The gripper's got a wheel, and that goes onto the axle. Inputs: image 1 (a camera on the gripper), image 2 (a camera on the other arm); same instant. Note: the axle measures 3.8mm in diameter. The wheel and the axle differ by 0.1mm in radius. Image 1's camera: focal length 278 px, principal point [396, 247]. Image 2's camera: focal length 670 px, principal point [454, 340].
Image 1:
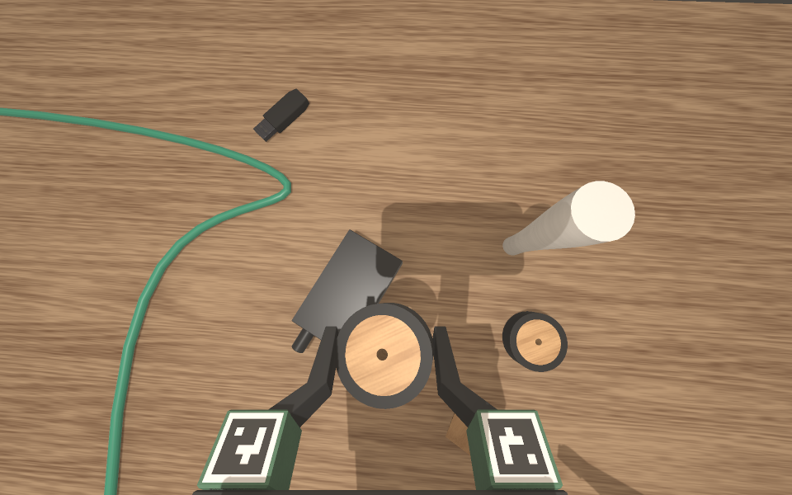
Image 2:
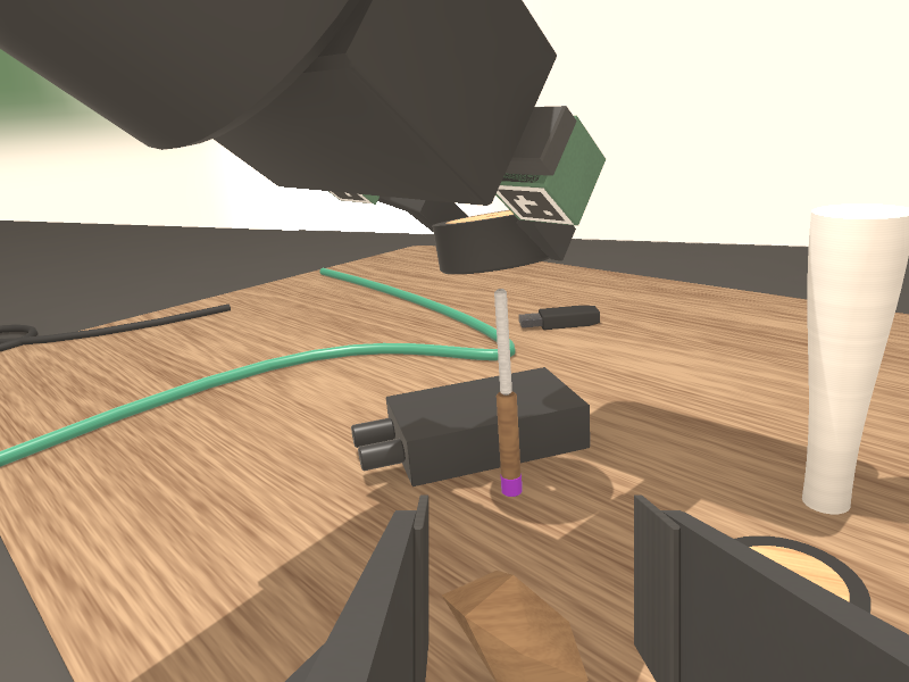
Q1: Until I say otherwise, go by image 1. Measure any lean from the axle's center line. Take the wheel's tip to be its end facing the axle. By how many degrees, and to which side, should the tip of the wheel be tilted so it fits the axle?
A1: 8° to the left
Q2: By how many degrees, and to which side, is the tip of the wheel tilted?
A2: 8° to the right
